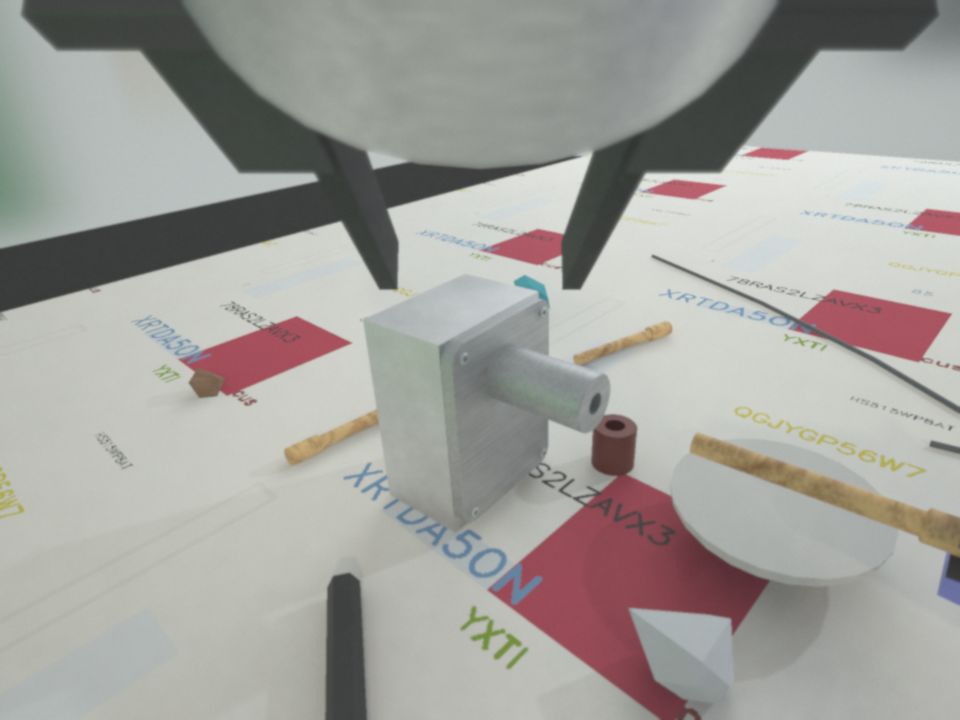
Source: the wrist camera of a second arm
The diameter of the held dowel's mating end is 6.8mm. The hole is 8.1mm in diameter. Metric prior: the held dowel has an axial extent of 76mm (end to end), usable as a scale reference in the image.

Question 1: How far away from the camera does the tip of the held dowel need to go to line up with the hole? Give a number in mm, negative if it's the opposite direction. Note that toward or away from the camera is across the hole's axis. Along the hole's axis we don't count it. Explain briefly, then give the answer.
Tip at (694, 442), hole at (595, 403)
Gap along the axis ≈ 35.9 mm
Pushed straight in, it lands at (591, 406)
Its miss has a component of 2.5 px toward the camera
Scale that way ≈ 1.22 px/mm
Offset = 2.5 / 1.22 = 2.0 mm
Answer: 2.0
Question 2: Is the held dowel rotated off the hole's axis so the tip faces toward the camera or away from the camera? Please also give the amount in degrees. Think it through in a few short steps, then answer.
If it were straight, the held dowel would be seen about 75° from end-on
It's seen about 75° from end-on
Its back end leans 75 - 75 = 0°
Answer: 0°
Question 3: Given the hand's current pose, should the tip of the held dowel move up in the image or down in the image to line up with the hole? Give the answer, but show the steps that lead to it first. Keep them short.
Tip at (694, 442), hole at (595, 403)
Gap along the axis ≈ 35.9 mm
Pushed straight in, it lands at (591, 406)
Its miss has a component of 3.4 px down in the image
Scale that way ≈ 2.92 px/mm
Offset = 3.4 / 2.92 = 1.2 mm
Answer: Up
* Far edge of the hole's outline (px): (599, 405)
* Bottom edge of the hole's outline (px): (591, 414)
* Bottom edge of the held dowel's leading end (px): (690, 453)
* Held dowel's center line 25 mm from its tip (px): (780, 473)
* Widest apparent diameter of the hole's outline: 23 px
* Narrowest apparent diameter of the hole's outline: 10 px
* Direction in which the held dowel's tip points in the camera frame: [-0.77, -0.27, 0.58]
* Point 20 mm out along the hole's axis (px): (649, 422)
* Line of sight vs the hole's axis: 66°
